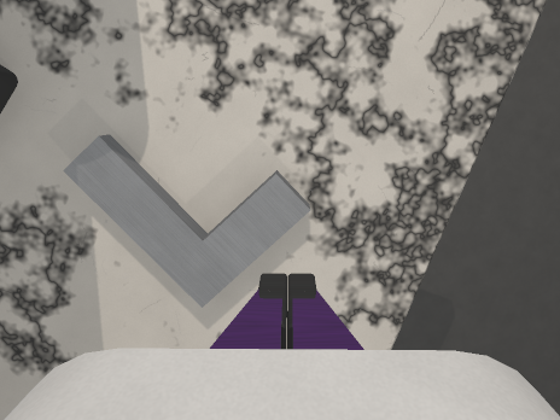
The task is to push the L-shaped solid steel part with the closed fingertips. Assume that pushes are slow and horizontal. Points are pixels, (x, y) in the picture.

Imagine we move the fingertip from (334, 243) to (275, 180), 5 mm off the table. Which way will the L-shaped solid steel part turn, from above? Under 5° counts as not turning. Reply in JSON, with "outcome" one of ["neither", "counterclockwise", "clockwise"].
{"outcome": "counterclockwise"}
